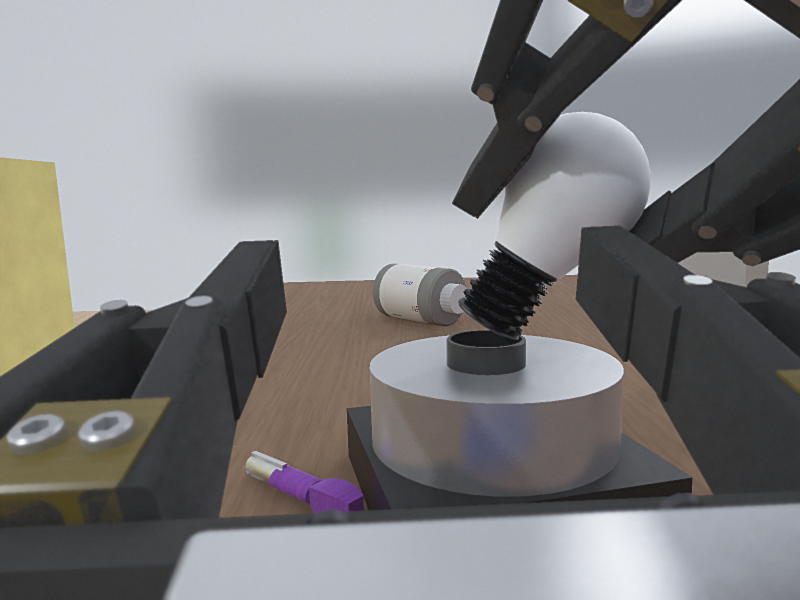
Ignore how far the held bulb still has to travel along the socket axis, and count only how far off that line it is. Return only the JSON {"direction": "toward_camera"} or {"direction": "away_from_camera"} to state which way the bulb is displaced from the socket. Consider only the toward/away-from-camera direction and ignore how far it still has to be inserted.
{"direction": "toward_camera"}
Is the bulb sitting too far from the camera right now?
No
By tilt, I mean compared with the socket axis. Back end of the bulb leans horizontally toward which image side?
Right
